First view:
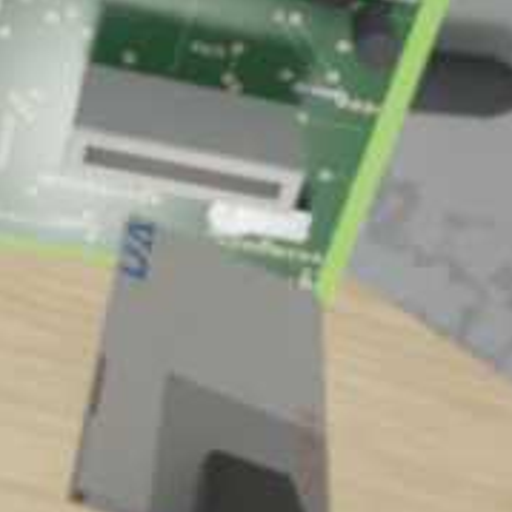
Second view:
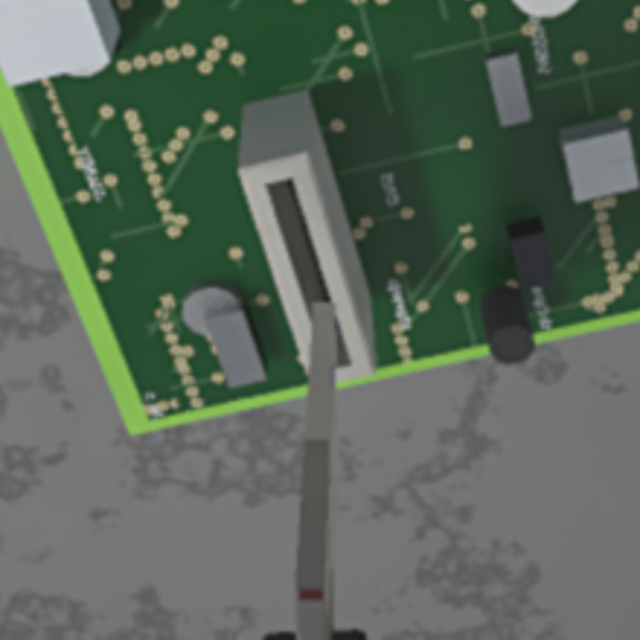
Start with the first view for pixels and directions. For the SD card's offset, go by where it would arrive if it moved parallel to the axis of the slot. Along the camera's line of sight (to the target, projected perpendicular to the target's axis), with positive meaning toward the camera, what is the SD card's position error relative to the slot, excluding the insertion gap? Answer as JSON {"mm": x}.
{"mm": -1}
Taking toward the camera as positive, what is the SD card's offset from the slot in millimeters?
-1 mm
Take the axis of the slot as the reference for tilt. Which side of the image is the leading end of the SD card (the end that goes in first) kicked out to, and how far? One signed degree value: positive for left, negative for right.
-3°
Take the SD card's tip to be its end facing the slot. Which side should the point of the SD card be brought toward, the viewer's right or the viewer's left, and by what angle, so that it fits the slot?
The viewer's left, 3°
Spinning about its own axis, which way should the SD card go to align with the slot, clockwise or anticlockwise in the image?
It should go anticlockwise.
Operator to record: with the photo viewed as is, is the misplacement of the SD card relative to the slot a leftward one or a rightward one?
Rightward
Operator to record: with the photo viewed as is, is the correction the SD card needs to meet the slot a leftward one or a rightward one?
Leftward
